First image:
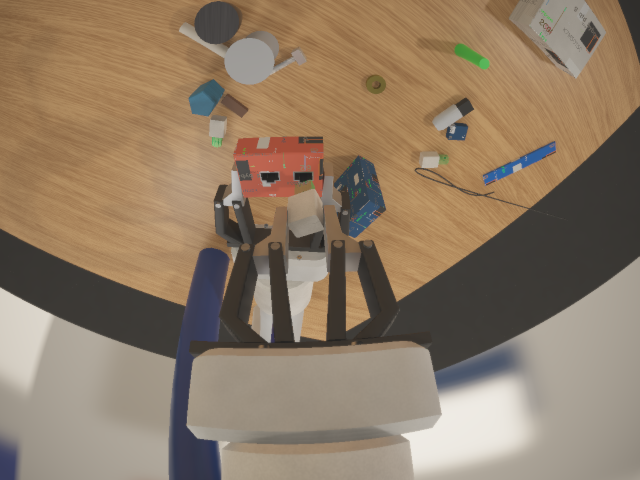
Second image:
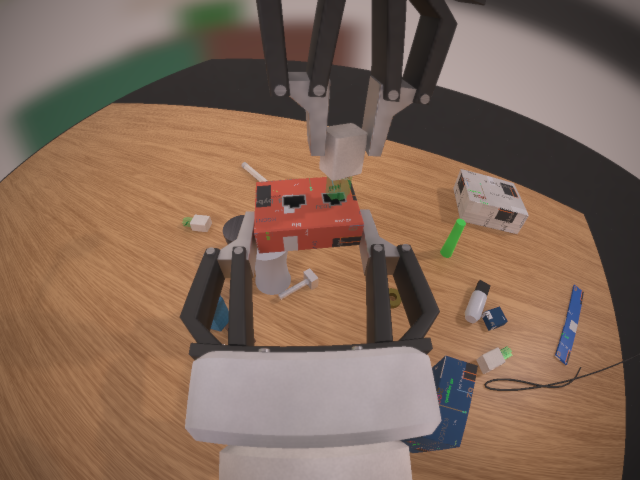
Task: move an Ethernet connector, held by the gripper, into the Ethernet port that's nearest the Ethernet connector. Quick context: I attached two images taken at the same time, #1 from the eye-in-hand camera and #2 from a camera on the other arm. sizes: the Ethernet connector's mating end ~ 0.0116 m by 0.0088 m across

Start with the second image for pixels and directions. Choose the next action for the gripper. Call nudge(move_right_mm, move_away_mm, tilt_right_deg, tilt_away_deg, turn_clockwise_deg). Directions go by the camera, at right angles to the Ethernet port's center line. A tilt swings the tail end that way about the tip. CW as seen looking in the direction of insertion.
nudge(-1.7, 2.8, -1, -6, 22)
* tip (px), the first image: [304, 185]
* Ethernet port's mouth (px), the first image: [303, 176]
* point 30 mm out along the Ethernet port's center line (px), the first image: [301, 209]
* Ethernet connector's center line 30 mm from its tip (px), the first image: [305, 216]
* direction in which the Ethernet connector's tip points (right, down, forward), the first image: [-0.06, -0.76, 0.65]
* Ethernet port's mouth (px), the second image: [334, 197]
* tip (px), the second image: [337, 193]
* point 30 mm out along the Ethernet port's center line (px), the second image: [337, 154]
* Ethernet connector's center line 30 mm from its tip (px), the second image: [343, 145]
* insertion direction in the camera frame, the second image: [-0.03, 0.61, 0.79]
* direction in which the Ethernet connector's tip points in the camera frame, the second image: [-0.06, 0.69, 0.72]
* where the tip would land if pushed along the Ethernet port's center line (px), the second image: [336, 201]
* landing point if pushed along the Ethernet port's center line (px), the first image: [305, 179]

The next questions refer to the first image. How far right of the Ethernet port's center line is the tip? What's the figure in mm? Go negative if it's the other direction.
1.2
